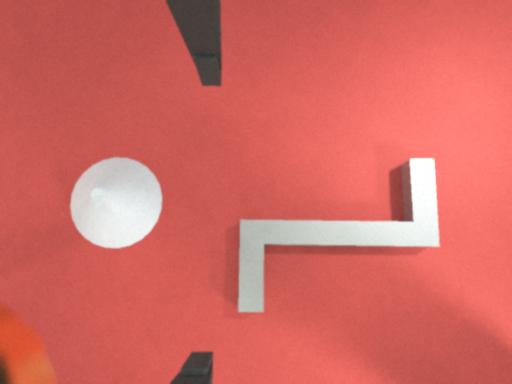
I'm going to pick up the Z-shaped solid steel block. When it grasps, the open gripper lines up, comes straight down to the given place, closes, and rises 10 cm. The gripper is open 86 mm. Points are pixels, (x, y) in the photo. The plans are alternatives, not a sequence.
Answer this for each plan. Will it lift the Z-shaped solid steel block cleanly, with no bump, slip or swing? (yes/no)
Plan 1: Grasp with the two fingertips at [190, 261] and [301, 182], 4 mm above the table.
no
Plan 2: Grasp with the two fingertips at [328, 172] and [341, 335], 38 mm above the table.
no
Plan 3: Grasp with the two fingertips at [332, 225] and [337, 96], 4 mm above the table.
no
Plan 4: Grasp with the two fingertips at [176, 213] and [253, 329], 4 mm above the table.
no
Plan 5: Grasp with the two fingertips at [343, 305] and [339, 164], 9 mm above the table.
yes
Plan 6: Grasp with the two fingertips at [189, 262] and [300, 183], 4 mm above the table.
no
